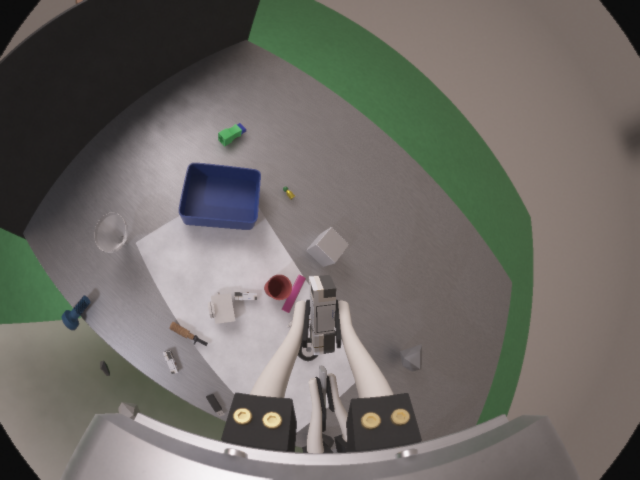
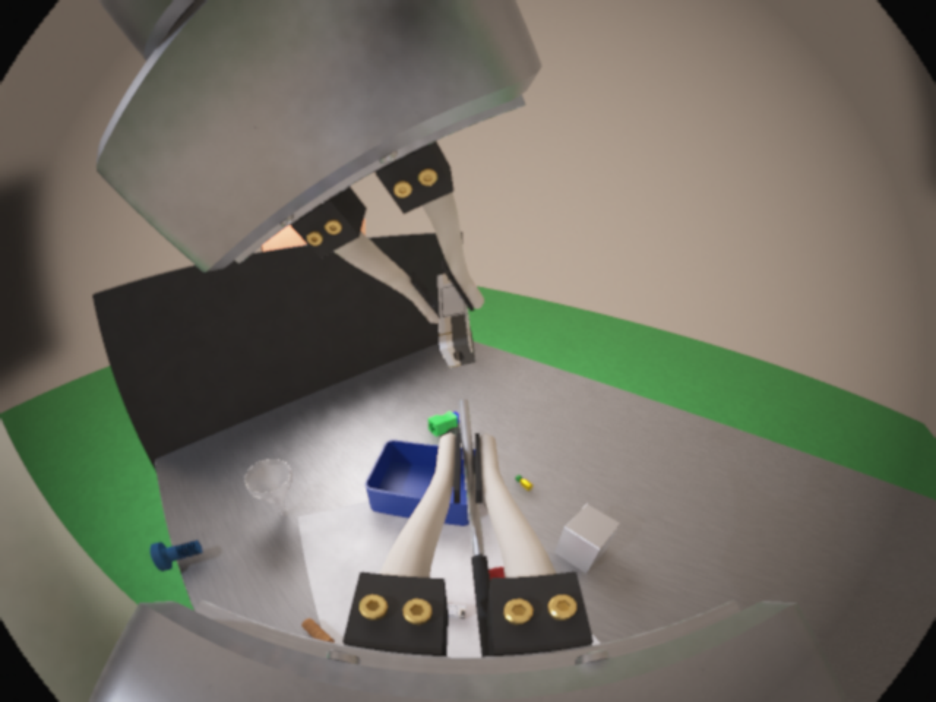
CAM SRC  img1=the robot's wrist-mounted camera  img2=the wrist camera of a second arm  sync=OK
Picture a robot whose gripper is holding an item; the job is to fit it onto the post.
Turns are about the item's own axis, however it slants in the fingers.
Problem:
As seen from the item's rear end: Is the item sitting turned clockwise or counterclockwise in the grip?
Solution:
Counterclockwise

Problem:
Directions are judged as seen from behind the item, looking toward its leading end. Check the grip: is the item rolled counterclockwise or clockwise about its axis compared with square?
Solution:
Counterclockwise

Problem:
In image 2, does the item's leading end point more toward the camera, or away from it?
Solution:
Toward

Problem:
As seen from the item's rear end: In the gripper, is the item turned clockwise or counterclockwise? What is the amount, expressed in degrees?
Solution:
Counterclockwise, 11°

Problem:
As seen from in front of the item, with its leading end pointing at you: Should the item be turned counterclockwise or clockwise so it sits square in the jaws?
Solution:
Counterclockwise
